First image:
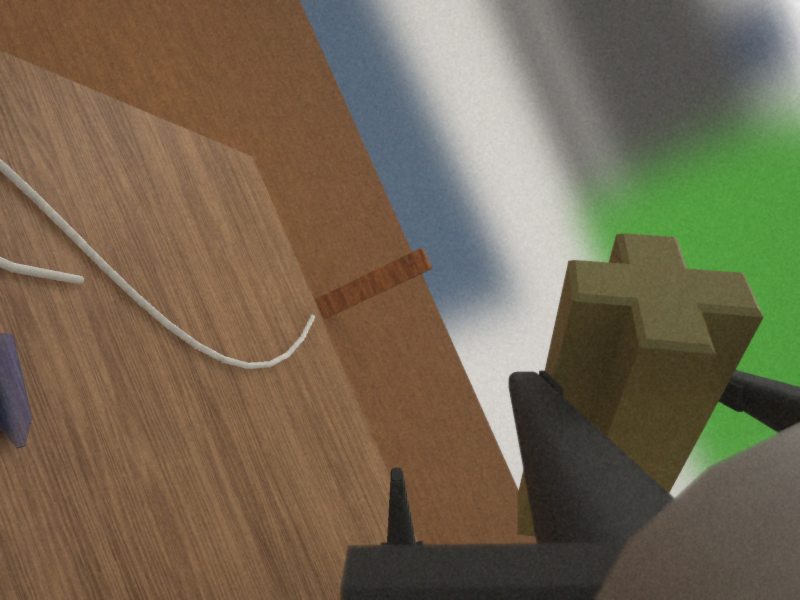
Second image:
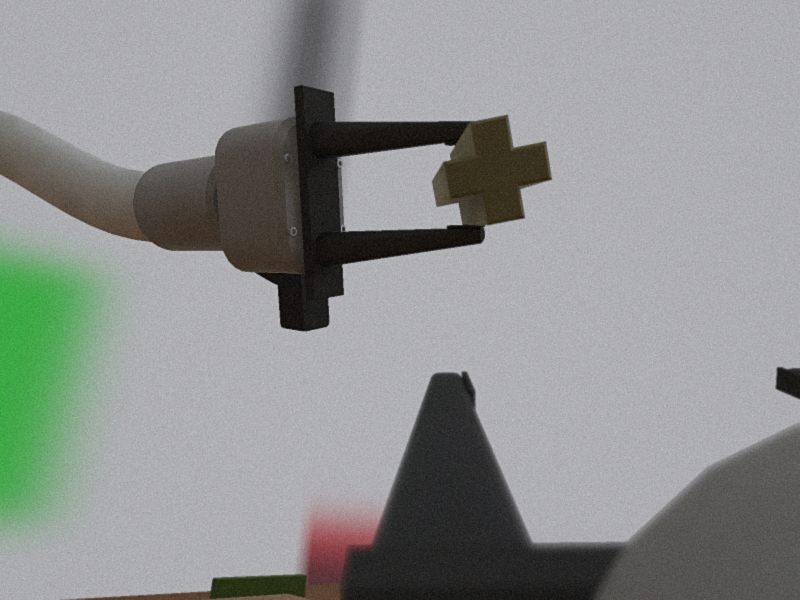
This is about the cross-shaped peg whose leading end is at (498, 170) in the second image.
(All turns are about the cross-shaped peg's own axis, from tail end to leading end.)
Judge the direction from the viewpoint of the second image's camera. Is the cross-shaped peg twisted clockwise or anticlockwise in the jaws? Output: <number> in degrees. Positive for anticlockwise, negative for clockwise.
9
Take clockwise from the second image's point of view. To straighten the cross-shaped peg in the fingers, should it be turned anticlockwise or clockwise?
clockwise
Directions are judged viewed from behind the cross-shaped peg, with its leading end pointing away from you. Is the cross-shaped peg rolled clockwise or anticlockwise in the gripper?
clockwise
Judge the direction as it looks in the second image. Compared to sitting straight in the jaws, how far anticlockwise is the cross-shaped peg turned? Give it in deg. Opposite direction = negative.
9
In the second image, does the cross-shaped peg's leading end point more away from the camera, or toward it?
toward
